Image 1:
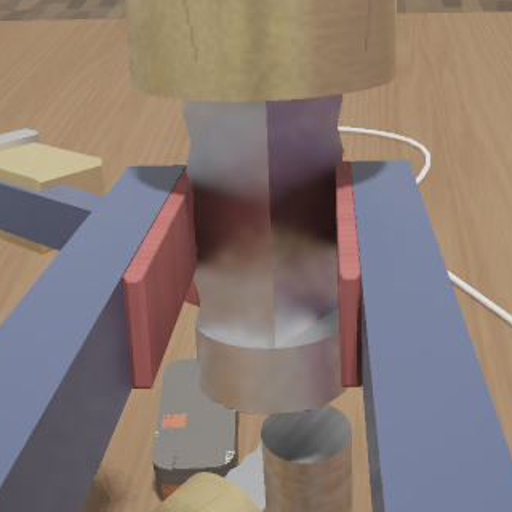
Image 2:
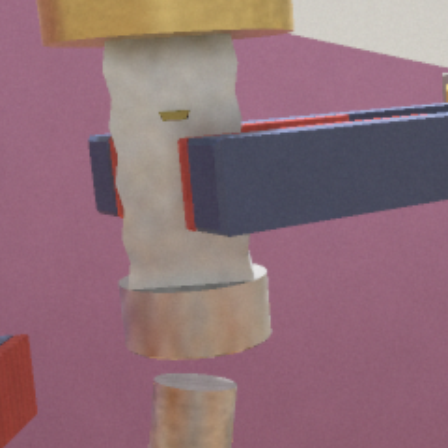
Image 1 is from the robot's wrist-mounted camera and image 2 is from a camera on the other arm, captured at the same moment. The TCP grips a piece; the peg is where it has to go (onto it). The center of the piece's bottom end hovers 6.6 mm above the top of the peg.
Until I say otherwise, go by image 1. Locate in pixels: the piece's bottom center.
[275, 377]
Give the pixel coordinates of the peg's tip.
[306, 430]
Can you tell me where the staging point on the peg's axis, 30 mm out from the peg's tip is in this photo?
[297, 220]
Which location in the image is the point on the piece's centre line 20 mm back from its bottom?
[269, 224]
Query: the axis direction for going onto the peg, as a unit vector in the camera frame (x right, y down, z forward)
[0.05, 0.89, 0.45]
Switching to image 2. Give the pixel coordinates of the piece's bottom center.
[199, 339]
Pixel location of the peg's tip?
[195, 381]
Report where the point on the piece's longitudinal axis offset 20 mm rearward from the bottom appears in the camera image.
[184, 185]
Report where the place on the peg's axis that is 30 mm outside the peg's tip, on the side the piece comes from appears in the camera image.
[214, 159]
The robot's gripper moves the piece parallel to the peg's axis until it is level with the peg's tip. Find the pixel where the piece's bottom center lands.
[195, 388]
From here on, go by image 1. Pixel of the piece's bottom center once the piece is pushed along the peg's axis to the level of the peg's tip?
[277, 419]
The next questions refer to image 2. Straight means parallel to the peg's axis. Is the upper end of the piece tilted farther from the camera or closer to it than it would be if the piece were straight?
closer
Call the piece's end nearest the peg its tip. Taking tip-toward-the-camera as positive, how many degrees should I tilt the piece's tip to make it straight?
6 degrees
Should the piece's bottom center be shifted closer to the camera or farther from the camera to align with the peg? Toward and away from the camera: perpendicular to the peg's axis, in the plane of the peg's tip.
farther
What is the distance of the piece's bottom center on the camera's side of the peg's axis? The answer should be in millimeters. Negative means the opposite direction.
4.2
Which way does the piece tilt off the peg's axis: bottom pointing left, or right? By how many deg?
10° right
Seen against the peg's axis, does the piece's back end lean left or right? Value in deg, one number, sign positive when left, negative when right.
10
